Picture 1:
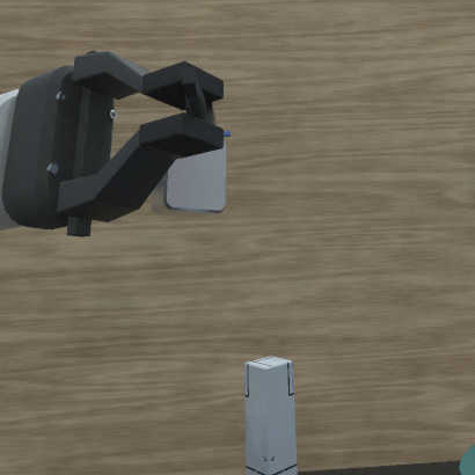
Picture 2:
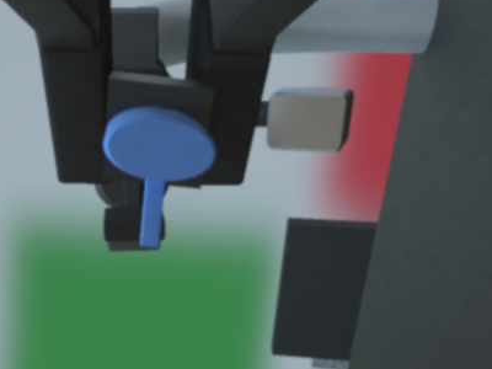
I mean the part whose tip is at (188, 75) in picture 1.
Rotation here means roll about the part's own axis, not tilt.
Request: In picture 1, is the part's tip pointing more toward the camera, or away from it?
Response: Toward
